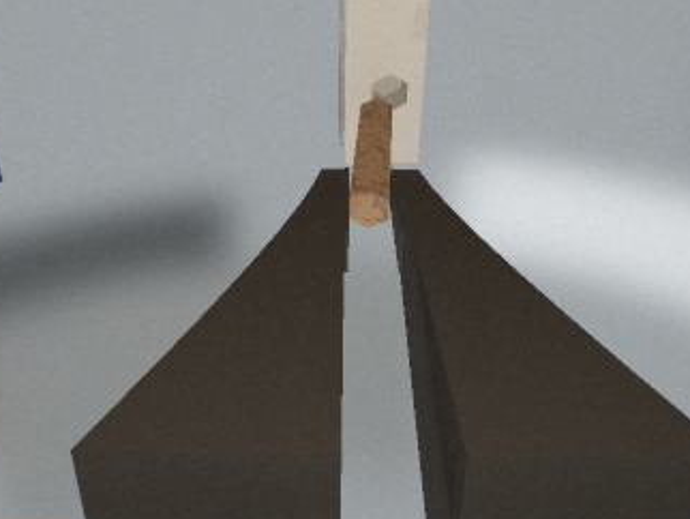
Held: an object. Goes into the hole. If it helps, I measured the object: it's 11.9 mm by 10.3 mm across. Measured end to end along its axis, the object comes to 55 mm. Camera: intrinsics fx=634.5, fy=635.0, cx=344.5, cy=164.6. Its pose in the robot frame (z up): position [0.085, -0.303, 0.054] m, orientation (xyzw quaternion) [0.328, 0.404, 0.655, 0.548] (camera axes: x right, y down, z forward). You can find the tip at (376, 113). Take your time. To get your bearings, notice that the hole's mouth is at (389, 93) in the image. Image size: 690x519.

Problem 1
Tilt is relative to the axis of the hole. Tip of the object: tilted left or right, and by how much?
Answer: Right by 8°
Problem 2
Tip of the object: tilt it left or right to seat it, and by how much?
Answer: Left by 8°
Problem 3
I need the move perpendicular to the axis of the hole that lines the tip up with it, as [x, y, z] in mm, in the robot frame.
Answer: [-0.7, 4.9, -4.3]
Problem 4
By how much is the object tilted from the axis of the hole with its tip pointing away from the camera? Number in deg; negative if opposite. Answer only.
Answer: -1
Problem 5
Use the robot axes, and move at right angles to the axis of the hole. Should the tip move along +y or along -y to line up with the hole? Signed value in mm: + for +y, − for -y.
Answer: 4.9
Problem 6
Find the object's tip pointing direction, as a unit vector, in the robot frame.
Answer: [0.96, 0.26, -0.06]
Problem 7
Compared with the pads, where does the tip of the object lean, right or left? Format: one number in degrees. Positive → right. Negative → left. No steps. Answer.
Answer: 4
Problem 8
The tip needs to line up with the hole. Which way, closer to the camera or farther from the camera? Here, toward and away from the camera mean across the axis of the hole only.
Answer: Closer
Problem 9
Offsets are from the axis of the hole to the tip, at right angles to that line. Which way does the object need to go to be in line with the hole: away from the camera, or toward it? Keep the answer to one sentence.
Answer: It needs to go toward the camera.
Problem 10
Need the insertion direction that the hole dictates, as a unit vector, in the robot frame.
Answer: [0.99, 0.14, 0.00]
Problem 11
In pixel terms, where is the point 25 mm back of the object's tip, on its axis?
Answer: (373, 151)
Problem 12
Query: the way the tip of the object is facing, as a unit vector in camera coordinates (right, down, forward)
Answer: [0.08, -0.51, 0.86]
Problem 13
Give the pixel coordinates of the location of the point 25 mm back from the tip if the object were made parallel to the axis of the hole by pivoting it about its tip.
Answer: (384, 146)
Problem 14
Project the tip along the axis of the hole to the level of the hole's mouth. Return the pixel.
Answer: (374, 105)
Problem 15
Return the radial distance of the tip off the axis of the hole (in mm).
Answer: 6.6
